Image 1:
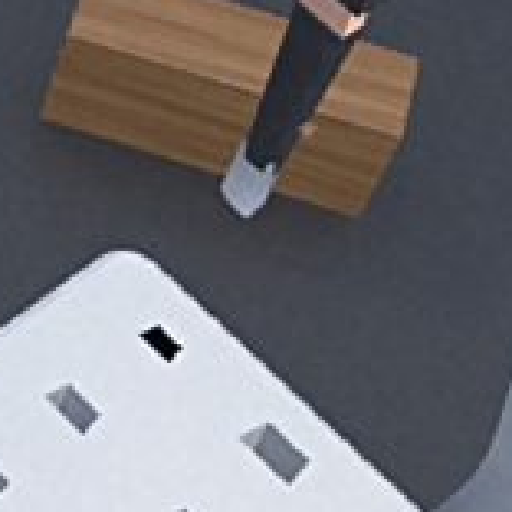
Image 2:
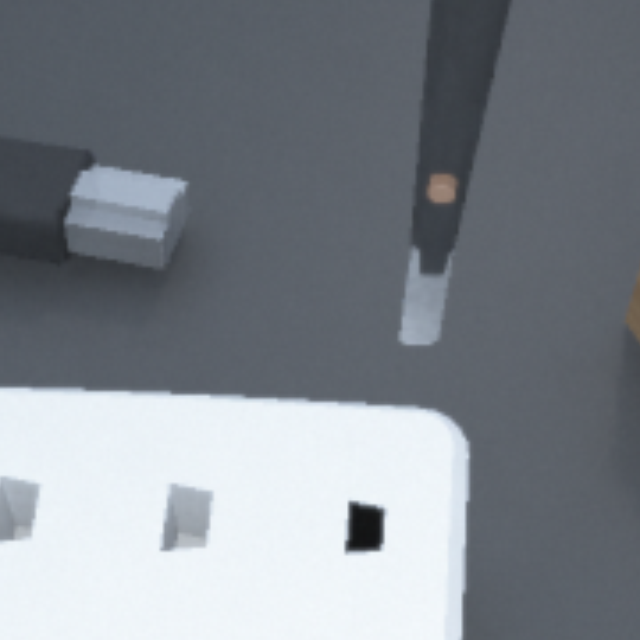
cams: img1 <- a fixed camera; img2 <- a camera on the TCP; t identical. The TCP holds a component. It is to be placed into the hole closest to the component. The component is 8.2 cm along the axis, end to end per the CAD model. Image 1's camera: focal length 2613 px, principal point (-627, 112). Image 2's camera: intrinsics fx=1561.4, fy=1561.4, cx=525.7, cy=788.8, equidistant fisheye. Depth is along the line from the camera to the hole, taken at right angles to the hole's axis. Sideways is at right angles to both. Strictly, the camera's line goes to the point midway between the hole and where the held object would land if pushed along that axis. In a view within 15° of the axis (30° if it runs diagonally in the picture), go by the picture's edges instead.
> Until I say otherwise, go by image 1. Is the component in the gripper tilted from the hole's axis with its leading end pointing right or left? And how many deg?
0 degrees
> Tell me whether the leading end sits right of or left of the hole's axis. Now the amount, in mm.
right, 1.9 mm
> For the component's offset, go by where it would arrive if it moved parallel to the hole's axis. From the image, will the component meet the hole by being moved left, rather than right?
Yes
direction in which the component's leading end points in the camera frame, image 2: [-0.14, 0.36, 0.92]
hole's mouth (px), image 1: (161, 342)
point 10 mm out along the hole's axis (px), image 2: (368, 480)
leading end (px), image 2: (419, 330)
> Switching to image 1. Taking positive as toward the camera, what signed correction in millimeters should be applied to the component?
+3.2 mm
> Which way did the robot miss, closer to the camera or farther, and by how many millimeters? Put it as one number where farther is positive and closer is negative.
+3.2 mm
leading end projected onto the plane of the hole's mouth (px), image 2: (399, 533)
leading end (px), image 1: (240, 204)
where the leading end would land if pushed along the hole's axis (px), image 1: (180, 332)
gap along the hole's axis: 36.8 mm
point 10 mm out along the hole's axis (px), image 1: (176, 309)
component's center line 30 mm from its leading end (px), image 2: (455, 89)
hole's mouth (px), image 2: (365, 527)
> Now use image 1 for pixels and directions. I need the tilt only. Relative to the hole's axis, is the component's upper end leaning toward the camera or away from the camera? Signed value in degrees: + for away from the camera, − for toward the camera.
+1
